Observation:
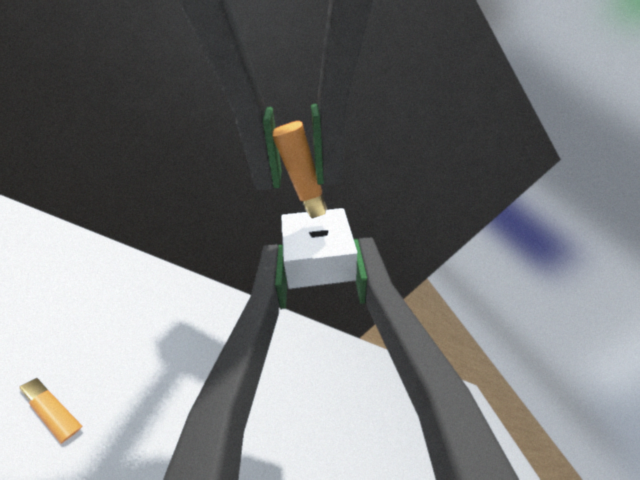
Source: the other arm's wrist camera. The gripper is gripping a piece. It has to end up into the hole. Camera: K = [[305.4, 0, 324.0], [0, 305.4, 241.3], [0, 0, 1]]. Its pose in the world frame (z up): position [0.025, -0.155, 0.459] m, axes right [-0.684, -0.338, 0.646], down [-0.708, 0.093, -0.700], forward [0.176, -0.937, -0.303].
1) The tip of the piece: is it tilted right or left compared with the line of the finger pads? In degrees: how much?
Right, 13°

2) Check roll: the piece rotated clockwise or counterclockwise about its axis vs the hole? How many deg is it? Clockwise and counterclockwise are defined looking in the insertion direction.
Counterclockwise, 1°

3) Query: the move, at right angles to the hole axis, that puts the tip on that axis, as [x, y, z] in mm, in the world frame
[-3.0, 3.6, -1.0]

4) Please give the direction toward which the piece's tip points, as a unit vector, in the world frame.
[-0.56, -0.64, -0.52]

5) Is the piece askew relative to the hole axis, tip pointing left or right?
Right

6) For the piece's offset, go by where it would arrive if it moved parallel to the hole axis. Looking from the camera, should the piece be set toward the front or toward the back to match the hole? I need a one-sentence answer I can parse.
It should be set toward the front.

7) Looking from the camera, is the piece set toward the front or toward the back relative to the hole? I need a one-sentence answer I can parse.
It is set toward the back.

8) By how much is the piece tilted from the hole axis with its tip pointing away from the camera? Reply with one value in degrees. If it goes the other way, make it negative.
+2
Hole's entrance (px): (319, 233)
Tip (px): (318, 214)
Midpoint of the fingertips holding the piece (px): (298, 177)
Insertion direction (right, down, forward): [0.04, 0.76, 0.65]
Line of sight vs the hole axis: 51°
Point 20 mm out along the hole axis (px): (316, 195)
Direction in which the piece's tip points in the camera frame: [0.27, 0.70, 0.66]
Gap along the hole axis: 7.1 mm
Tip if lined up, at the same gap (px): (318, 221)
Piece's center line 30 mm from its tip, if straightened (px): (313, 149)
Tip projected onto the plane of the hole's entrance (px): (318, 227)
